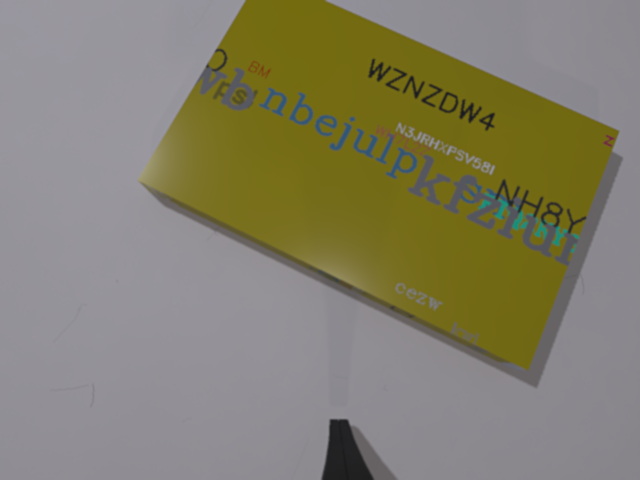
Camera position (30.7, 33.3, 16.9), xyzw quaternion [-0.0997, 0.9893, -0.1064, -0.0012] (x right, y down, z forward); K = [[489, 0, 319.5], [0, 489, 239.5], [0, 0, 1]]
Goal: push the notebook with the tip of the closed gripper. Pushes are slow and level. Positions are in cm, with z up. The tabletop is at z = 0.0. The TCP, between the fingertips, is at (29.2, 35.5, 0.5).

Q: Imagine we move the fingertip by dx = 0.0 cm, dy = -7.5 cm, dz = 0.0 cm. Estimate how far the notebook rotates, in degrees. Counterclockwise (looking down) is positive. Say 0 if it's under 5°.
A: 0
